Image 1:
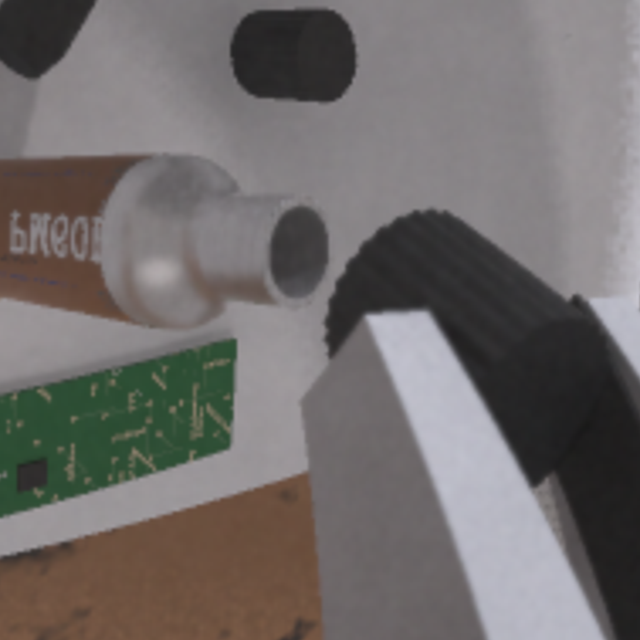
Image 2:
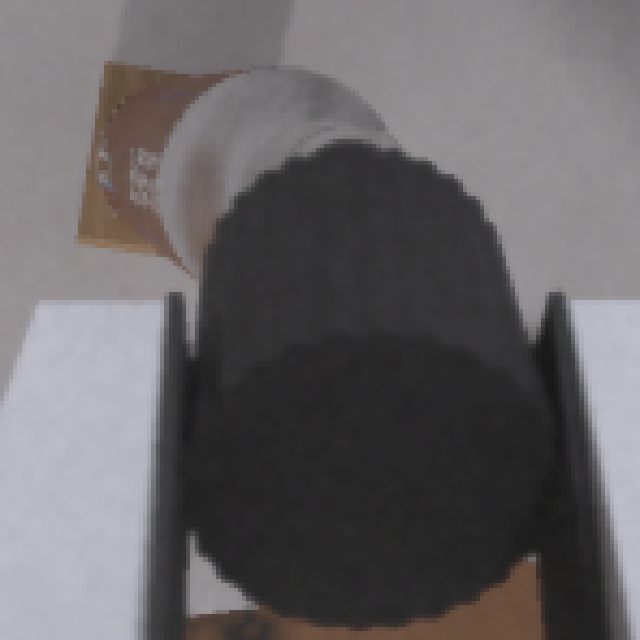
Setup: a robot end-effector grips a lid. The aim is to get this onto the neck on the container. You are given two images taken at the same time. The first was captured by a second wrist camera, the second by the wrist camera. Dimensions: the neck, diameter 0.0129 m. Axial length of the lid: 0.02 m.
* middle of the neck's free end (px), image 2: (349, 207)
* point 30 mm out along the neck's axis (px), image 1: (519, 270)

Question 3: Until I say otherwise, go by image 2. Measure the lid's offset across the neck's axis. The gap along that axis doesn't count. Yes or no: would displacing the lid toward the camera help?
No
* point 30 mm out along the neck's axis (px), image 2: (501, 246)
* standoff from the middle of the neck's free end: 19.8 mm
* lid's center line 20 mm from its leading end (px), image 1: (526, 416)

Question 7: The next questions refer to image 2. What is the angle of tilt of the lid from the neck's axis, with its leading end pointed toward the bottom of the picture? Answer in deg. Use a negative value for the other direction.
-25.6

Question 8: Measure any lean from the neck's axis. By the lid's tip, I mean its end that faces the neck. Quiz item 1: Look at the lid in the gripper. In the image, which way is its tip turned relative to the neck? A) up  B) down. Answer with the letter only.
A
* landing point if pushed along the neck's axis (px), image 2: (279, 250)
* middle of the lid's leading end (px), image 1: (403, 299)
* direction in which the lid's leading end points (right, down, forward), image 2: [0.00, -0.39, 0.92]
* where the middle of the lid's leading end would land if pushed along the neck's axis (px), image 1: (265, 283)
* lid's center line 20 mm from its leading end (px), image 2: (370, 487)

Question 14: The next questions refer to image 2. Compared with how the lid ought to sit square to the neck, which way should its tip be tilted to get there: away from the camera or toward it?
Toward it
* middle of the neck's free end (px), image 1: (299, 252)
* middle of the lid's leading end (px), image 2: (353, 284)

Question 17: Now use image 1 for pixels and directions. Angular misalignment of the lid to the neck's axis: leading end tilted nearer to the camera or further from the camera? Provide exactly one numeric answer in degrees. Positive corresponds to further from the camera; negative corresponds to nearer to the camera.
11.4
